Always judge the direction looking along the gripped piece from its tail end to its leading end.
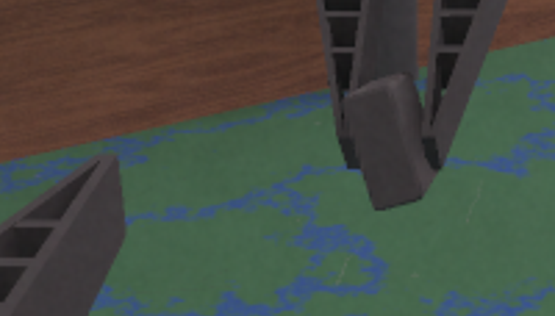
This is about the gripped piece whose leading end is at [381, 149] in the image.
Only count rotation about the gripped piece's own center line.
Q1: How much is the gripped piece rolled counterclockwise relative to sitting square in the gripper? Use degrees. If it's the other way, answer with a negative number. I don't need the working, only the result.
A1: -16.2
